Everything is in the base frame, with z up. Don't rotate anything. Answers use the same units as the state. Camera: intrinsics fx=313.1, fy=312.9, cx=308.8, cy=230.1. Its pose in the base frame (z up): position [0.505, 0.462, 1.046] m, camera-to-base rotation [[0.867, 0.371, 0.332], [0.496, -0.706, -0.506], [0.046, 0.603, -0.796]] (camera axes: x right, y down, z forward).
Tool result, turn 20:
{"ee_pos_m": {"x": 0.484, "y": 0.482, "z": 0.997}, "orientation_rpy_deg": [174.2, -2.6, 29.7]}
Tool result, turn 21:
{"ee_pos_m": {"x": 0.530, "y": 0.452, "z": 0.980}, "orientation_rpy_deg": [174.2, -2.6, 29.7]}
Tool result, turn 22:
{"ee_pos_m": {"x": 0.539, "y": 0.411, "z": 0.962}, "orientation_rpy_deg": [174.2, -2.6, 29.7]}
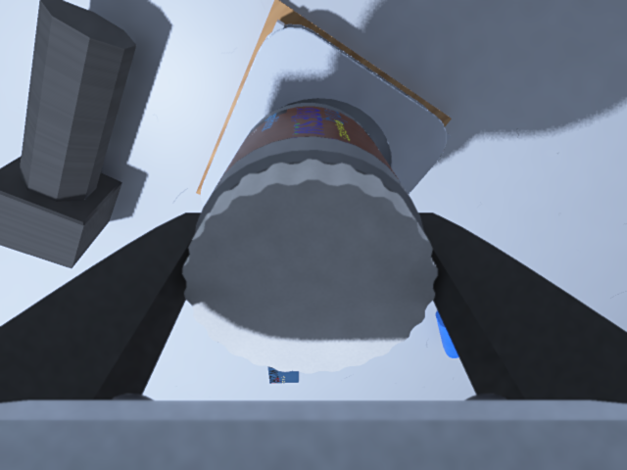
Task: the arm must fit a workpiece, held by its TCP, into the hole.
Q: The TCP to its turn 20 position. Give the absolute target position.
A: {"x": 0.484, "y": 0.482, "z": 0.997}
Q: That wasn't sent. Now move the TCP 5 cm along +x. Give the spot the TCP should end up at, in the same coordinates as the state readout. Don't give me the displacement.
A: {"x": 0.589, "y": 0.411, "z": 0.962}
